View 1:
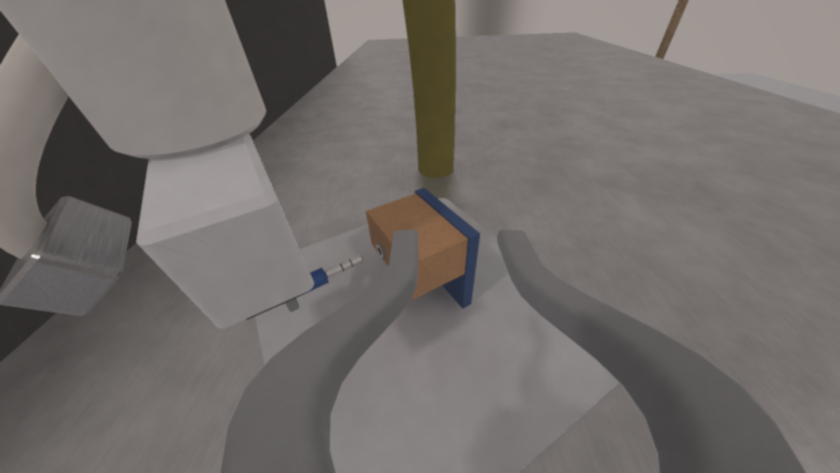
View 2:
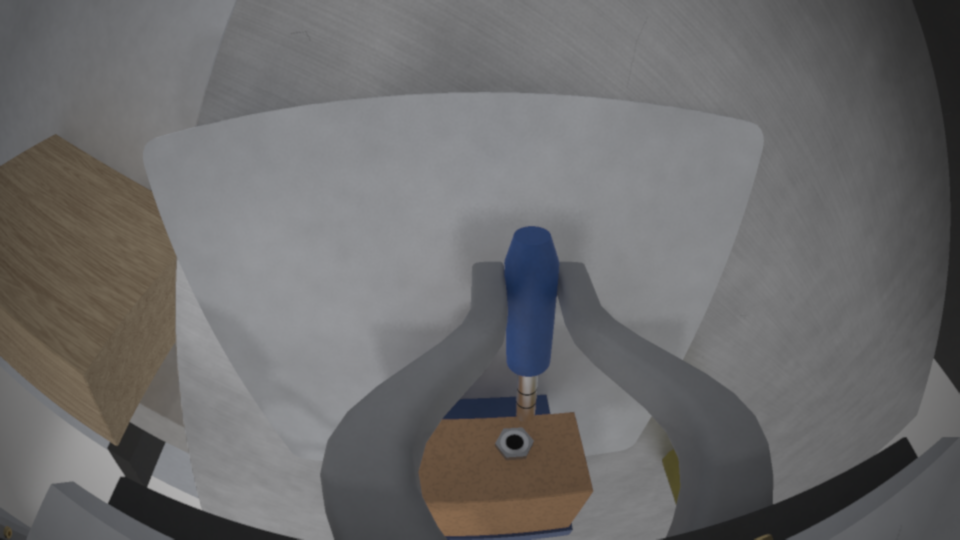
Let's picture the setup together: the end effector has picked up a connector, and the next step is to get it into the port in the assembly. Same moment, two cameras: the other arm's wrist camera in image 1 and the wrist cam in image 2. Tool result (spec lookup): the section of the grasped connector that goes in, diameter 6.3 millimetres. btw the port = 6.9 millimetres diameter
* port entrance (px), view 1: (379, 251)
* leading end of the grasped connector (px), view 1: (361, 258)
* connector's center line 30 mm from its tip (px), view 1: (325, 275)
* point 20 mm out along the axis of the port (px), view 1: (356, 261)
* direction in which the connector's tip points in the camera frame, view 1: [0.82, -0.38, 0.42]
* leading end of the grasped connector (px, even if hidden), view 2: (525, 415)
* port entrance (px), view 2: (514, 442)
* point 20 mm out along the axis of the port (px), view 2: (519, 413)
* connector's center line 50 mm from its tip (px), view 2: (530, 307)
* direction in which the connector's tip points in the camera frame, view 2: [0.06, 0.81, 0.58]
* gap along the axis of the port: 14 mm
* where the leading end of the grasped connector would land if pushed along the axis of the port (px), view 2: (521, 435)
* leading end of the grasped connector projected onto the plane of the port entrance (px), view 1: (378, 251)
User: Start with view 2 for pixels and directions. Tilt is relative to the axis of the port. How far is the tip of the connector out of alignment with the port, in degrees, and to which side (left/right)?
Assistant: 3.3 degrees, right
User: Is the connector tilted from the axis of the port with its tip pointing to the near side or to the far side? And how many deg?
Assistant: far side, 1.2°
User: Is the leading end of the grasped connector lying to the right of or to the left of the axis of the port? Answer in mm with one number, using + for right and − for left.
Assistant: +2
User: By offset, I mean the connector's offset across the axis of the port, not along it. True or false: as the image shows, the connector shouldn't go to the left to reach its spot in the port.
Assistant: False
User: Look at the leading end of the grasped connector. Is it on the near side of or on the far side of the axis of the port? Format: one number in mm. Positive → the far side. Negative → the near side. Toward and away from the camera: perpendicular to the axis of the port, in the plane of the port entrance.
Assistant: +3
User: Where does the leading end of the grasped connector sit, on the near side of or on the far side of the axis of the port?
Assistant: far side
